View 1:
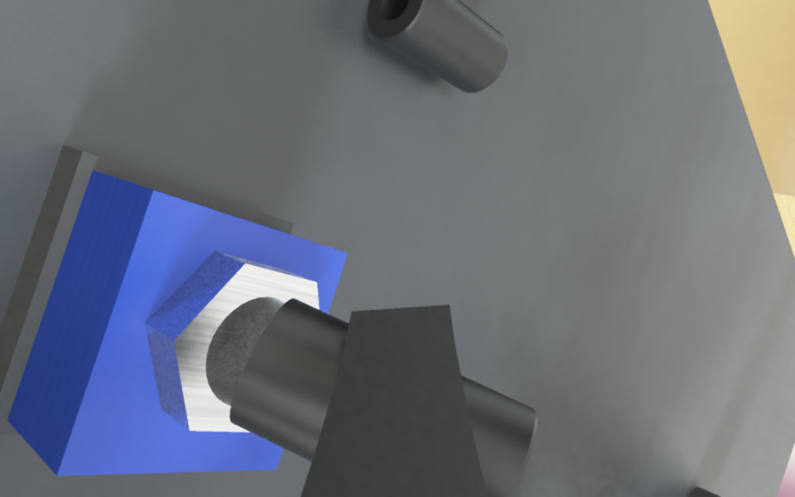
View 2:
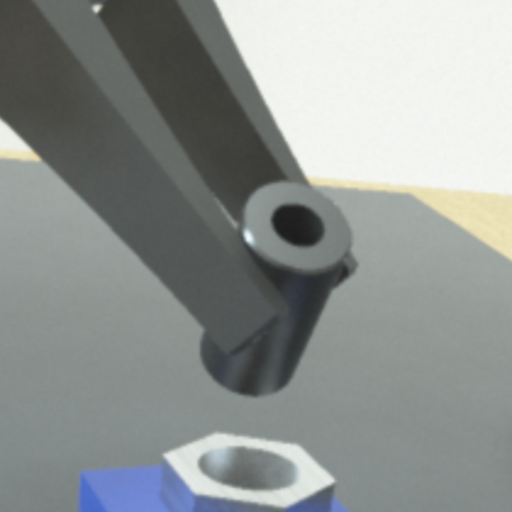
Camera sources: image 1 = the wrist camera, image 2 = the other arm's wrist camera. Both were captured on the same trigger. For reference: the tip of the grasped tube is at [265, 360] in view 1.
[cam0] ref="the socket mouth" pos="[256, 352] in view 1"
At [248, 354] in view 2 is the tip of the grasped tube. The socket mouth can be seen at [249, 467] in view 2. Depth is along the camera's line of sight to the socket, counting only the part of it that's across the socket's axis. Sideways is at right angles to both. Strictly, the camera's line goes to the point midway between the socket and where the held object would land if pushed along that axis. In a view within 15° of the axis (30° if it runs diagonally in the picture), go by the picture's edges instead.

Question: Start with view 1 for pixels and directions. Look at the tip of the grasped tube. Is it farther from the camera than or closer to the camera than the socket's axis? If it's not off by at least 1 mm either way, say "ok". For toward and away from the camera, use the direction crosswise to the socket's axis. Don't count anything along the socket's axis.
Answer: closer

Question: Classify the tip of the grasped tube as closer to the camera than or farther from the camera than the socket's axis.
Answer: closer

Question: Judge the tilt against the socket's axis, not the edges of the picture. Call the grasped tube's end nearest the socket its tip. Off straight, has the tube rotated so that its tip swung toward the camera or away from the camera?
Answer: Toward the camera
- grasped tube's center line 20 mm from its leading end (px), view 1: [369, 409]
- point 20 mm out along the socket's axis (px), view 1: [317, 385]
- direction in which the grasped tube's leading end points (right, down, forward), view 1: [-0.91, -0.40, 0.11]
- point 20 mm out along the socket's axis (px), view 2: [259, 387]
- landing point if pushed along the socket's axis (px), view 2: [238, 439]
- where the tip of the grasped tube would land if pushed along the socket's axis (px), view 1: [199, 323]

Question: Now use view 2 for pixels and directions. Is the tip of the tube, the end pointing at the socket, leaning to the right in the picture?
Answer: No

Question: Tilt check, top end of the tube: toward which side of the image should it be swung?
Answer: Left

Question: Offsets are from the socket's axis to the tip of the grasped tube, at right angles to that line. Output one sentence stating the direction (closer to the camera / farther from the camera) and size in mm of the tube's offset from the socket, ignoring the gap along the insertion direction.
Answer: The tube is 16.3 mm farther from the camera.

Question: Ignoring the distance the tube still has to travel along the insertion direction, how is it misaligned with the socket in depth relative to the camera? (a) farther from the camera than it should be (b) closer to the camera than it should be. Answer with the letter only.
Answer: a
